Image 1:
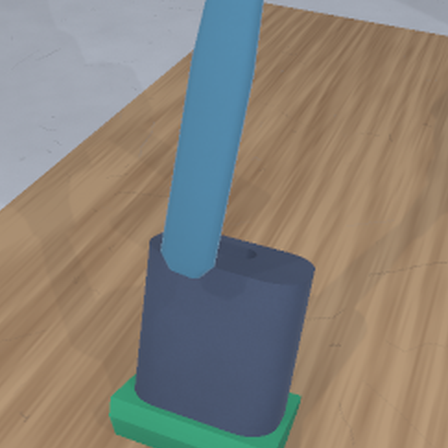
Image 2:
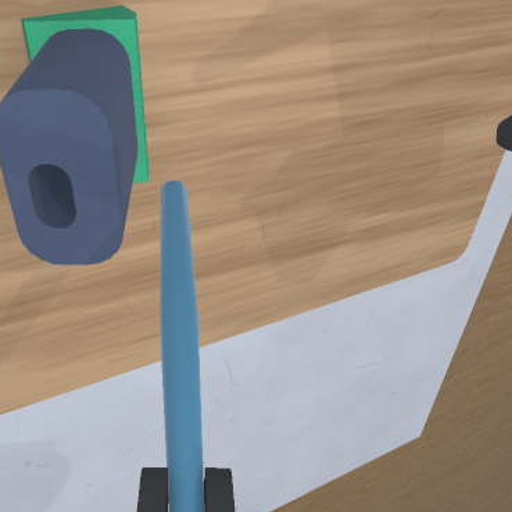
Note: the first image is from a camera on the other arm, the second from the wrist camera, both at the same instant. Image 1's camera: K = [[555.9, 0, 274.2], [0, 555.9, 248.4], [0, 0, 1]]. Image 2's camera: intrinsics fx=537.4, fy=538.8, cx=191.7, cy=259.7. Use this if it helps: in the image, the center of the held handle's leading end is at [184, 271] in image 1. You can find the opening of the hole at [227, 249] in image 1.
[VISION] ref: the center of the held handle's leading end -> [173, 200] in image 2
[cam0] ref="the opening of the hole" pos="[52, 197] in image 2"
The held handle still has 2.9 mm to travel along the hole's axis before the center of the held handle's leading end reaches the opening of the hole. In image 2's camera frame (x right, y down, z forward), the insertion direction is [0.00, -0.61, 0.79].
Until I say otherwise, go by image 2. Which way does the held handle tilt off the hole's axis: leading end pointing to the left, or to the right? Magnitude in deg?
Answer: left, 1°
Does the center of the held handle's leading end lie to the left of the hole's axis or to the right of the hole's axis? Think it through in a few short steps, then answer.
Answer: Leading end at [173, 200], hole at [52, 197]
Gap along the axis ≈ 2.9 mm
Pushed straight in, it lands at [173, 194]
Its miss has a component of 117.4 px to the right
Scale that way ≈ 3.97 px/mm
Offset = 117.4 / 3.97 = 29.6 mm
=> right
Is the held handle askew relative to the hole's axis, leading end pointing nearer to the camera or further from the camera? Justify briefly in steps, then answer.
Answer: Leading end at [173, 200]
50 mm back along its center line: [179, 331]
If it were straight, that would be at [165, 347]
The difference has a component of 17.7 px nearer to the camera
At about 4.14 px/mm, that's 17.7 / 4.14 = 4.3 mm
Its tail end leans asin(4.3 / 50) = 5° that way, so its leading end points further from the camera
=> further
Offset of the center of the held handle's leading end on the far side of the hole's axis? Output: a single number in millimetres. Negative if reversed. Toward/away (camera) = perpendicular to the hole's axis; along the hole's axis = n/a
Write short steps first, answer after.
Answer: Image 2: leading end at [173, 200], hole at [52, 197]
Image 1: leading end at [184, 271], hole at [227, 249]
Let g be the gap along the axis, d the offset away from image 2's camera, and s the offset to the right in image 2
s ≈ 29.6 mm
In image 2 it looks -10.7 mm out along the axis: 0.56 g + 0.82 d - 0.15 s = -10.7
In image 1 it looks -7.3 mm out along the axis: 0.94 g + 0.2 d - 0.28 s = -7.3
Solving: g = 3.1 mm, d = -9.8 mm
=> -9.8
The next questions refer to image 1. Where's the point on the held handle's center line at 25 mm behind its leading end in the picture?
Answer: [202, 178]
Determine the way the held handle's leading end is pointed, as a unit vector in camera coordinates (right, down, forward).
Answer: [-0.22, 0.89, 0.39]
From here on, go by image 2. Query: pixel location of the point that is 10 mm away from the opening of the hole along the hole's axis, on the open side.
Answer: [44, 218]
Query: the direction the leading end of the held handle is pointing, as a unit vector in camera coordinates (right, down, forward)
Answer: [-0.05, -0.55, 0.84]
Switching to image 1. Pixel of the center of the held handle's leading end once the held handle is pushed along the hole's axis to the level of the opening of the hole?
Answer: [183, 282]
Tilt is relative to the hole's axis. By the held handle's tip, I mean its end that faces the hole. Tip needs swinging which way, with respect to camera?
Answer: Toward the camera.
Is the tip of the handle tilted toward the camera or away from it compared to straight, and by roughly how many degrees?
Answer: Away from the camera, 4°
